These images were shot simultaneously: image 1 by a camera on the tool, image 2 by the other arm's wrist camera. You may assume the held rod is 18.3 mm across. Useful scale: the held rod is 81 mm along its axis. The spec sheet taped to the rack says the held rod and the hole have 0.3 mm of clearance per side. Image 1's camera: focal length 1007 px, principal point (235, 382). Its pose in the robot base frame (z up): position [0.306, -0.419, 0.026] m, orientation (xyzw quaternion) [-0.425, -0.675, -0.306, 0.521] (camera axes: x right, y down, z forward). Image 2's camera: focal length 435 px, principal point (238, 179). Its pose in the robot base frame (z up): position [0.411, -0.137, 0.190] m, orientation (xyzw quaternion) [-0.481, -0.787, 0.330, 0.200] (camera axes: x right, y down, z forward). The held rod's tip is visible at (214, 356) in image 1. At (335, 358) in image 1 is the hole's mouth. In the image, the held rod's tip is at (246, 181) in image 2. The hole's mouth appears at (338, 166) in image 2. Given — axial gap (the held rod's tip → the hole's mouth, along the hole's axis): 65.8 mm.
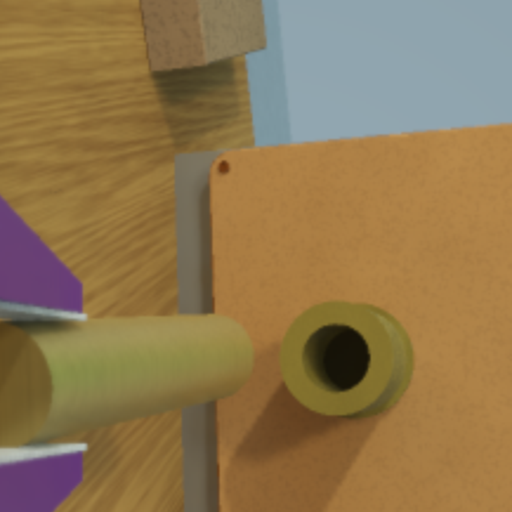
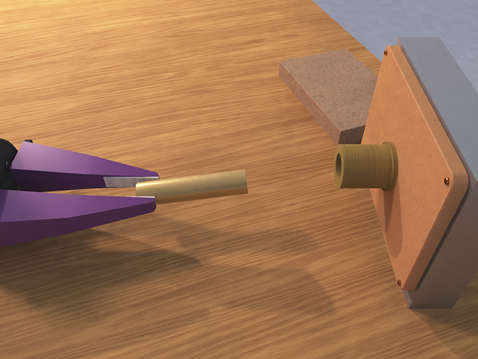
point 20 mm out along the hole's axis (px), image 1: (322, 356)
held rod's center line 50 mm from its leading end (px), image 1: (101, 372)
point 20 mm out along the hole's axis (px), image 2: (310, 166)
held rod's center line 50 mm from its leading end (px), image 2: (179, 189)
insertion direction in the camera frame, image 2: [1.00, 0.00, -0.01]
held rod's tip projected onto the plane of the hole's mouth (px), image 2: (335, 181)
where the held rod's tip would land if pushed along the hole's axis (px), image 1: (283, 362)

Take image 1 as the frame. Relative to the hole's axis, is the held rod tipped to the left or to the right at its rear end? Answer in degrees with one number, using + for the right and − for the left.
-5.6

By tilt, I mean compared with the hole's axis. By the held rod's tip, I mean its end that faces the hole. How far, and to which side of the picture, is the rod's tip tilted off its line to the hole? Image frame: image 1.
5.6° to the right

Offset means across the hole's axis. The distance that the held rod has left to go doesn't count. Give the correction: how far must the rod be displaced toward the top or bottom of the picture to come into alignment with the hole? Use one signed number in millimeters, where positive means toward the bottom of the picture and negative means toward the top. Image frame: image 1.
-1.1 mm

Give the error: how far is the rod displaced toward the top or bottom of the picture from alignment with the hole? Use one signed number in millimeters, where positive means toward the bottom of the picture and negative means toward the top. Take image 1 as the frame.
+1.1 mm

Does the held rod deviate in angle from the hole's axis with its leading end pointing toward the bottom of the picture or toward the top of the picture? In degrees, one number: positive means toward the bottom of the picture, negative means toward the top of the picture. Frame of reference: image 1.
-4.3

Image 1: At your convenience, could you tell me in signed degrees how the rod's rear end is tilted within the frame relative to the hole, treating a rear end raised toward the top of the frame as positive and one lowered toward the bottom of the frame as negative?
-4.3°

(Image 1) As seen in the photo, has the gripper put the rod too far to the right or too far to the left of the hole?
It has put it too far to the left.

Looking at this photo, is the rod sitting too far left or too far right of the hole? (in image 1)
It's sitting too far left.

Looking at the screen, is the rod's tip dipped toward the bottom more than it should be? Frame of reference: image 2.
No

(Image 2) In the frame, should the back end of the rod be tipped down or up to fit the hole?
up
